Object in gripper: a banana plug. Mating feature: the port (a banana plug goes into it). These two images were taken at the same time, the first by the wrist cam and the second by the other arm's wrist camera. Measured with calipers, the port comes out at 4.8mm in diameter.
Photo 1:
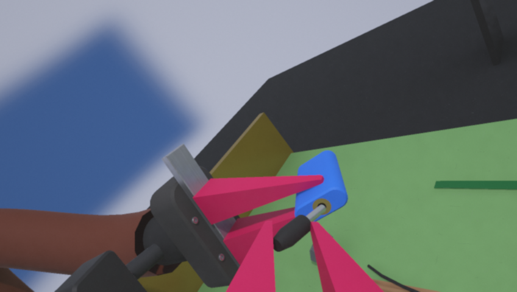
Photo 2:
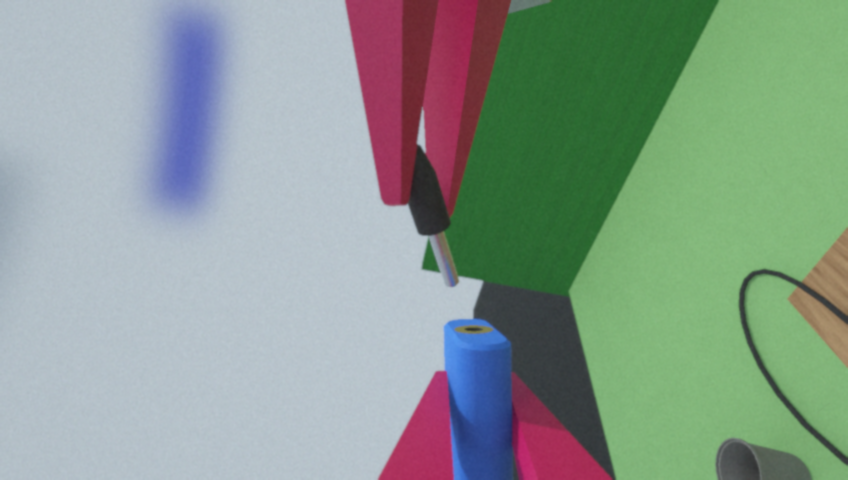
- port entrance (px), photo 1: (321, 206)
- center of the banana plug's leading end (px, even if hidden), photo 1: (322, 208)
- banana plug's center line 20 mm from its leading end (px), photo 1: (301, 225)
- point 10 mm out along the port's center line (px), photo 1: (322, 216)
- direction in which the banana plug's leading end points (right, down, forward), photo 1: [0.66, -0.24, 0.72]
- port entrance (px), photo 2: (473, 329)
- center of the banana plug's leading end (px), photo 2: (452, 284)
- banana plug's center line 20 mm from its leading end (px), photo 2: (431, 219)
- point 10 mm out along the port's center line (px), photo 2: (472, 291)
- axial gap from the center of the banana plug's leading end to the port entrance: 11.6 mm
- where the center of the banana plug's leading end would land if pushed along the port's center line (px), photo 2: (453, 327)
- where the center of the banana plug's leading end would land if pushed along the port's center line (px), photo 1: (321, 197)
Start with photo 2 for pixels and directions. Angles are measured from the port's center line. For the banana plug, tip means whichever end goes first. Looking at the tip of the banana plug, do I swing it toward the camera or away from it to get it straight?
Toward
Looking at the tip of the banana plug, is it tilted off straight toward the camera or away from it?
Away
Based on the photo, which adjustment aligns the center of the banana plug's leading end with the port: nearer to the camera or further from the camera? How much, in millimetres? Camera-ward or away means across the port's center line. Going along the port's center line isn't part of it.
2.3 mm nearer
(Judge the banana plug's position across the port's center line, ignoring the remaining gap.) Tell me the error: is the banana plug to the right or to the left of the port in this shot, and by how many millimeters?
To the left, 5.3 millimeters
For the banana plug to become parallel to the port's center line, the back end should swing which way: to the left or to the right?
right
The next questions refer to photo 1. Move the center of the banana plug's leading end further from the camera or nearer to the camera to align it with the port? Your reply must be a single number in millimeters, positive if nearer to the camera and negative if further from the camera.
-5.7
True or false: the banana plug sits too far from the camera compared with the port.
False
